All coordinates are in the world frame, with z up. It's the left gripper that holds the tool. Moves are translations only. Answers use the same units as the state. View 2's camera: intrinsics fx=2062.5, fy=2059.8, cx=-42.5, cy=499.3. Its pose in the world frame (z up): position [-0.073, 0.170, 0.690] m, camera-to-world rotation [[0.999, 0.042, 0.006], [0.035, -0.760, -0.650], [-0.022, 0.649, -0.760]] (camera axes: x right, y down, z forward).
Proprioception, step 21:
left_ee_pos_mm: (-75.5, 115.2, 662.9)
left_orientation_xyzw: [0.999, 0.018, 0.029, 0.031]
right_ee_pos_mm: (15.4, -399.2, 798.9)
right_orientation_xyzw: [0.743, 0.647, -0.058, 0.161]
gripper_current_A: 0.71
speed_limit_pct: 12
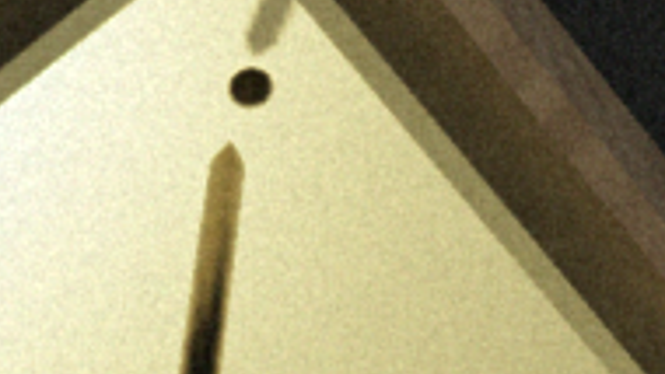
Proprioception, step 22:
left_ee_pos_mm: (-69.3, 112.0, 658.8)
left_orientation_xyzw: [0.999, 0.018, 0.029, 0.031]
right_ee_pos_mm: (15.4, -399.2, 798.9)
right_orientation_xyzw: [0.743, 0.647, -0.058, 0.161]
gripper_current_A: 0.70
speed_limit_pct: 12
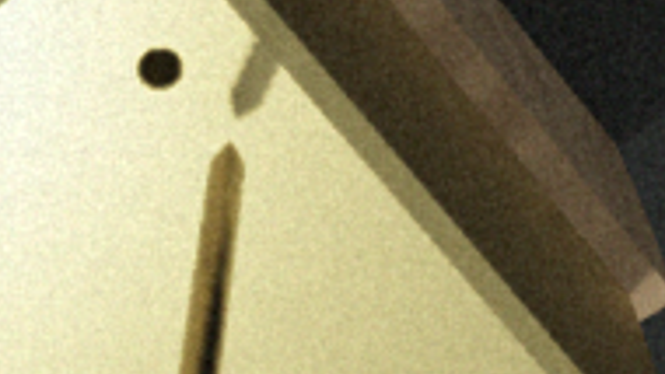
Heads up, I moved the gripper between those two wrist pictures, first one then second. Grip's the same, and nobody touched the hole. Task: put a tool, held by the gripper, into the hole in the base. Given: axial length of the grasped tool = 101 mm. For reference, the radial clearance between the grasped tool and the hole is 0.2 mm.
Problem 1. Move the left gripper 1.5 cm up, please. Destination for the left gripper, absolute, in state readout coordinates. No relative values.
(-69.3, 112.0, 673.8)
